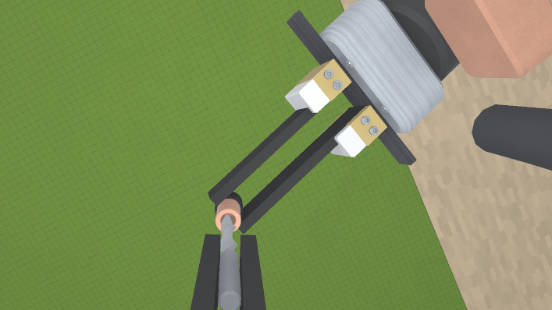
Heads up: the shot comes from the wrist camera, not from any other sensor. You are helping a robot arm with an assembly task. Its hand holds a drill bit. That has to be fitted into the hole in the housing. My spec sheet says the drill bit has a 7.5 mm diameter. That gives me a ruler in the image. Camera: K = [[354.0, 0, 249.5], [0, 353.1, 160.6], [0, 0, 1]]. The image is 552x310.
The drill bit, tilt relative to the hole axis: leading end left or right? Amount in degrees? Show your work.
Leading end at (228, 221)
50 mm back along its center line: (229, 272)
If it were straight, that would be at (225, 272)
The difference has a component of 3.4 px right
At about 2.71 px/mm, that's 3.4 / 2.71 = 1.3 mm
Its tail end leans asin(1.3 / 50) = 1° that way, so its leading end points left
=> left, 1°
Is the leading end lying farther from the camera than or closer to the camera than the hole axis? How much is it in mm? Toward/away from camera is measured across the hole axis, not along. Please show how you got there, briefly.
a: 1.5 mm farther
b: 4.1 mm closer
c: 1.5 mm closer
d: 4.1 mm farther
Leading end at (228, 221), hole at (228, 221)
Gap along the axis ≈ 11.0 mm
Pushed straight in, it lands at (228, 213)
Its miss has a component of 7.2 px closer to the camera
Scale that way ≈ 1.75 px/mm
Offset = 7.2 / 1.75 = 4.1 mm
=> b
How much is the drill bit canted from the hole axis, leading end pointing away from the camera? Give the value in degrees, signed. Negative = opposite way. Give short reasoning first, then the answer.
Leading end at (228, 221)
50 mm back along its center line: (229, 272)
If it were straight, that would be at (225, 272)
The difference has a component of 0.3 px closer to the camera
At about 2.46 px/mm, that's 0.3 / 2.46 = 0.1 mm
Its tail end leans asin(0.1 / 50) = 0° that way
=> 0
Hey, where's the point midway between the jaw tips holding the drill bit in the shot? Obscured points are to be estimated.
(230, 258)
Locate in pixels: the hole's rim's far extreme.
(227, 228)
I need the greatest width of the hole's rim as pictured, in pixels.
15 px
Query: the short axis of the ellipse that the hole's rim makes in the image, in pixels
14 px
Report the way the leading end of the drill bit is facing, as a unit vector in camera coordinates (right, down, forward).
[-0.07, -0.21, 0.98]
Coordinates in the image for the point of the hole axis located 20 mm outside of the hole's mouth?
(227, 236)
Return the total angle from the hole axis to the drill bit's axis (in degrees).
1°
